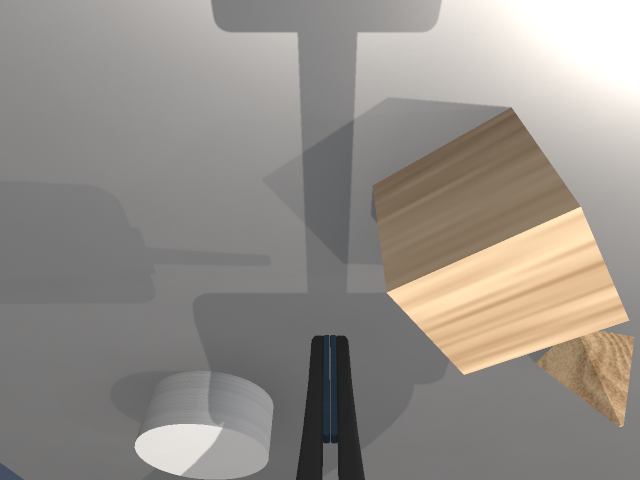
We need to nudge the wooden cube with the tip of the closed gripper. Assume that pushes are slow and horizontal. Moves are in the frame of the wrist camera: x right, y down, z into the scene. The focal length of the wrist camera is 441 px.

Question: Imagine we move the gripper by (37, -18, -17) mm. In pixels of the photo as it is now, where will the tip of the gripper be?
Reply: (459, 291)

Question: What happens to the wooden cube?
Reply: It slides along with almost no turn.

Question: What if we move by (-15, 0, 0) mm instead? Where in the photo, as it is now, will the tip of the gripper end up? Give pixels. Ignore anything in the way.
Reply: (284, 339)

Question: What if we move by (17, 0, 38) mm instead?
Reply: (368, 319)
